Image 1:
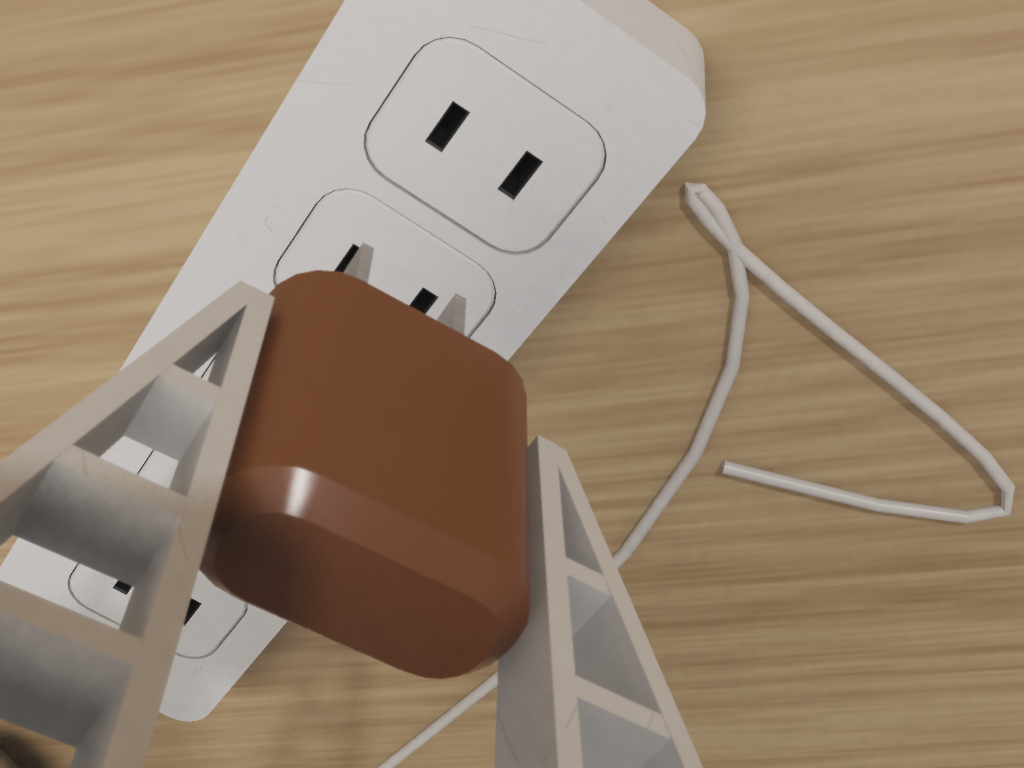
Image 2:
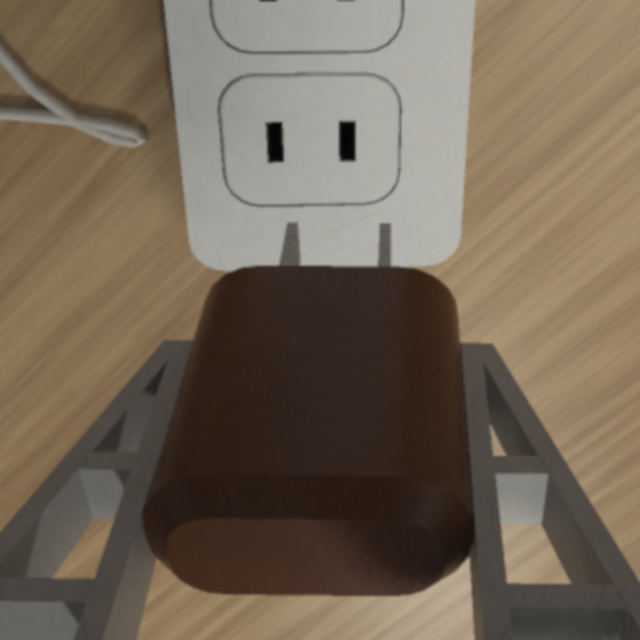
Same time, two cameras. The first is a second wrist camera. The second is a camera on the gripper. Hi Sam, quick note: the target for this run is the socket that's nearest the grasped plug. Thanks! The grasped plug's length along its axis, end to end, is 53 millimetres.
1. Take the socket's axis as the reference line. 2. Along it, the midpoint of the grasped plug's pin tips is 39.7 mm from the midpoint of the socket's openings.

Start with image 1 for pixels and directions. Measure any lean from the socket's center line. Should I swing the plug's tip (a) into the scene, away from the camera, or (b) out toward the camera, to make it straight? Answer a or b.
b

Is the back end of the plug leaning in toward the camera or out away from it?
toward

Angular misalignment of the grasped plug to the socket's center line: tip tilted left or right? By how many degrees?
6° left

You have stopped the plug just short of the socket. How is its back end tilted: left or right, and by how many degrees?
Right, 6°

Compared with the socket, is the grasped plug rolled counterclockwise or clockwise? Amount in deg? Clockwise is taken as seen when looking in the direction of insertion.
1° counterclockwise

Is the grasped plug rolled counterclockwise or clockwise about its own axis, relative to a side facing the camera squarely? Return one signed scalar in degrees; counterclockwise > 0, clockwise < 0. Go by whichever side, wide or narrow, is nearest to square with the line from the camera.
-23
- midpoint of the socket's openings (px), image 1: (483, 151)
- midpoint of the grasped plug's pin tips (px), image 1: (402, 288)
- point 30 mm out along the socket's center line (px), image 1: (453, 252)
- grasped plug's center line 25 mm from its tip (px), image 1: (385, 409)
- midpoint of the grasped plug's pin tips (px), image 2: (339, 240)
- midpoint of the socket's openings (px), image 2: (311, 142)
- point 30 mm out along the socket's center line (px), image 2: (311, 223)
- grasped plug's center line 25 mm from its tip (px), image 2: (327, 358)
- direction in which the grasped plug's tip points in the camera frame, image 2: [0.01, -0.56, 0.83]
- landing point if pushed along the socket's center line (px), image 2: (334, 128)
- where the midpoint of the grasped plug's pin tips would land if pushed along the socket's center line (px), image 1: (451, 148)
